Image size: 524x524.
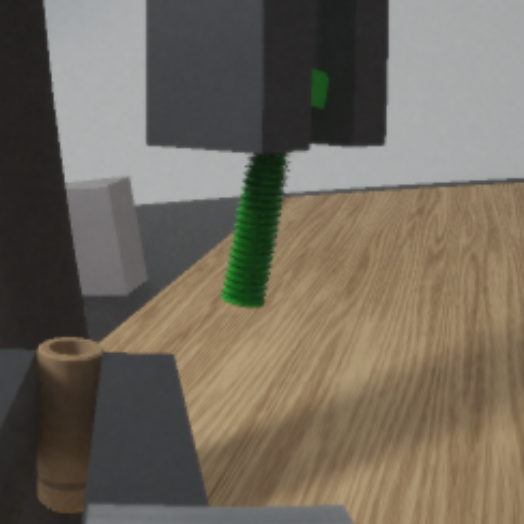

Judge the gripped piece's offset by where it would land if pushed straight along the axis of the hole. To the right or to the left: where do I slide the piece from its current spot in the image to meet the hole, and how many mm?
To the left, 30.1 mm
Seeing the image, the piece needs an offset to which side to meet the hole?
The left
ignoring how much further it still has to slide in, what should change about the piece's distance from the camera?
make it farther
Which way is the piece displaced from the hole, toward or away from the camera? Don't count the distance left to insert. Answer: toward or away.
toward
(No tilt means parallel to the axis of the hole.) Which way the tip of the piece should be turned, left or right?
It should be turned to the right.
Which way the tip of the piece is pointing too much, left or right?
It points too much to the left.
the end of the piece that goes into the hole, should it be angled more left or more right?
right
